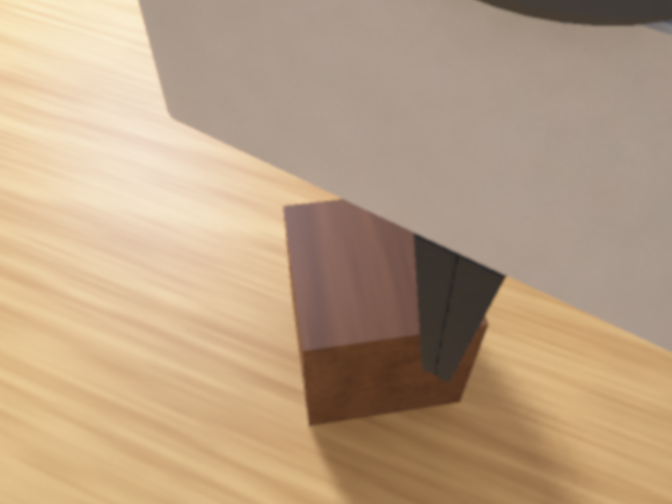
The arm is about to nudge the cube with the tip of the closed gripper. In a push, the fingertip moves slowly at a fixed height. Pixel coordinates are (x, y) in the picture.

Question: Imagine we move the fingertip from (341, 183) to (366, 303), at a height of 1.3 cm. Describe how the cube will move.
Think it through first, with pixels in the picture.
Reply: In the picture, it goes mostly down.
The center of mass is at (374, 307). Projected to the push's height, it's at (372, 330).
The push's line passes through the center of mass.
Pushing down, through the center of mass, slides it with almost no turn.
Answer: It slides along with almost no turn.
